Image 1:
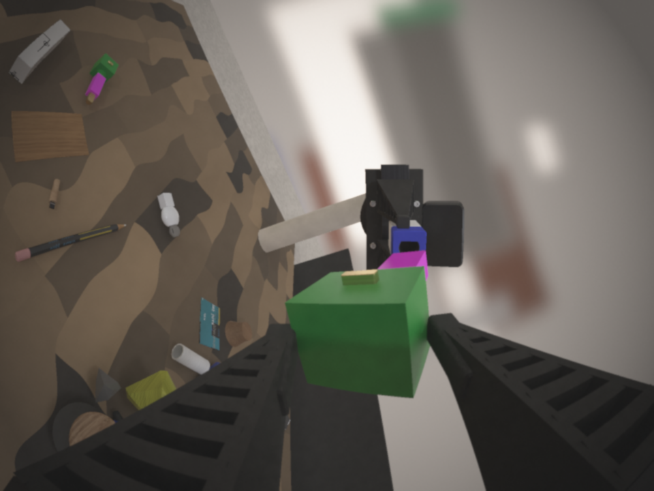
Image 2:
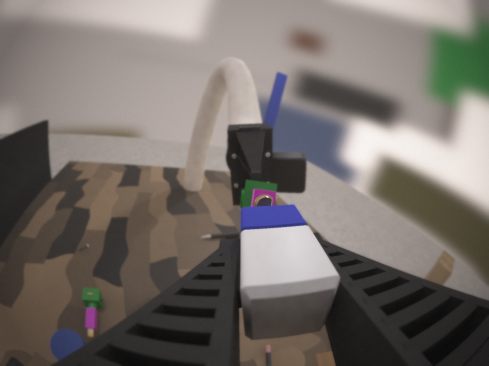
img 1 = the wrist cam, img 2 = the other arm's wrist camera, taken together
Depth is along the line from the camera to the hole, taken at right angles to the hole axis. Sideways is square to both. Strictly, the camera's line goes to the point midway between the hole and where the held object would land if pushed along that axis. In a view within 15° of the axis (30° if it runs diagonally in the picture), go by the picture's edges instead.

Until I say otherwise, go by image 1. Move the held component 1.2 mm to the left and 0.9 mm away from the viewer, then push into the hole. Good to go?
No. Swing the held component's tail end 16 degrees to the right and 10 degrees away from the viewer, pivoting on its leading end. Twist it 11 degrees clockwise, as seen from its tail end. Then make that move, and guide it straight in.
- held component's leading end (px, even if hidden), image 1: [415, 256]
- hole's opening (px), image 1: [409, 247]
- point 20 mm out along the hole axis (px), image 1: [414, 259]
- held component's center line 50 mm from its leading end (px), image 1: [386, 299]
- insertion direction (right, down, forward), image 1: [0.17, -0.26, 0.95]
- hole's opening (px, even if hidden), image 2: [268, 229]
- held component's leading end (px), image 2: [265, 205]
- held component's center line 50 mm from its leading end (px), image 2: [259, 200]
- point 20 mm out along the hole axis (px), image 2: [262, 207]
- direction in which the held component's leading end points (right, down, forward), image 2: [-0.02, -0.04, -1.00]
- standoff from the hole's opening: 20.4 mm
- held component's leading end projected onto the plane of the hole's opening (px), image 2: [272, 228]
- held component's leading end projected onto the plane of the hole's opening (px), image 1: [410, 245]
